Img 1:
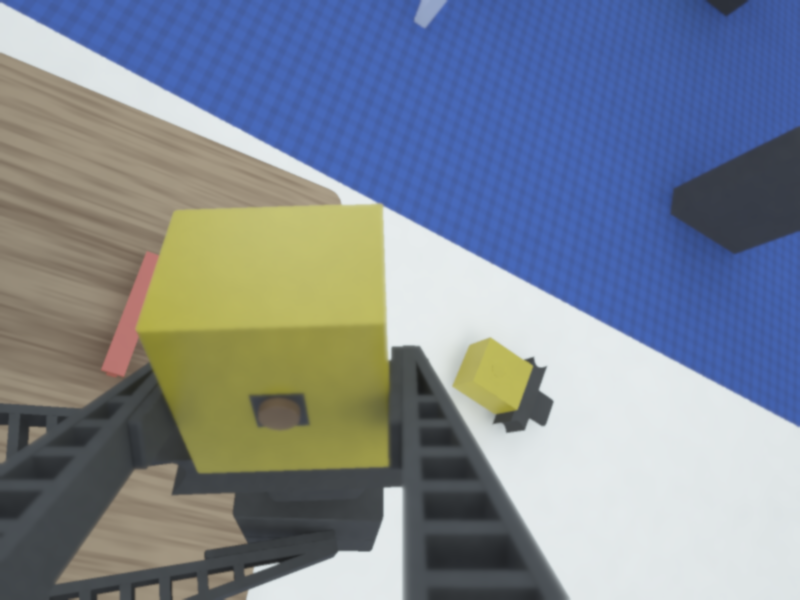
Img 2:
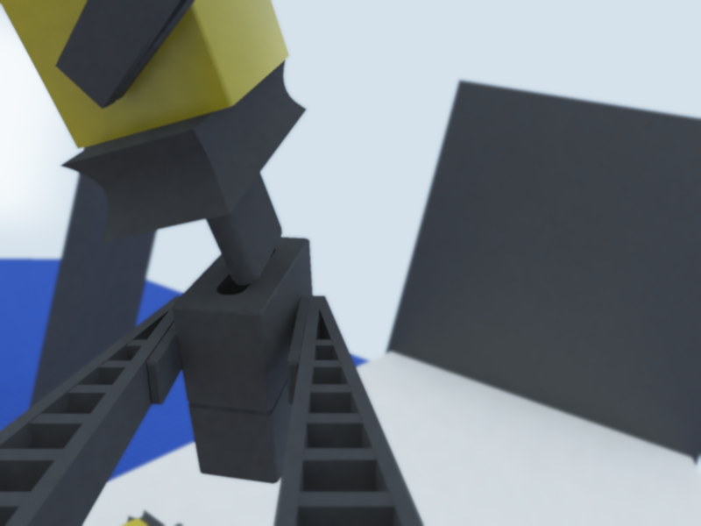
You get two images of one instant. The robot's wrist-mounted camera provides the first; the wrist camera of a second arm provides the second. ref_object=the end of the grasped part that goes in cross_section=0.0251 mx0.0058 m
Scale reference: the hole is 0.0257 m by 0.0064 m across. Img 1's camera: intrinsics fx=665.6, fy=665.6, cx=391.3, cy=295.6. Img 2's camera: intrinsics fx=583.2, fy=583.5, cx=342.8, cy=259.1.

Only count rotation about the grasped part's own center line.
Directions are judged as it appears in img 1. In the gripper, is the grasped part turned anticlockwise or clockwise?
anticlockwise

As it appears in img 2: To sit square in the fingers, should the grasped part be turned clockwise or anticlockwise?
clockwise

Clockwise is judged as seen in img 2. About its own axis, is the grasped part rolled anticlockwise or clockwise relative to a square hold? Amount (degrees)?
anticlockwise, 2 degrees

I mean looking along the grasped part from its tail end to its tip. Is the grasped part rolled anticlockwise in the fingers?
yes
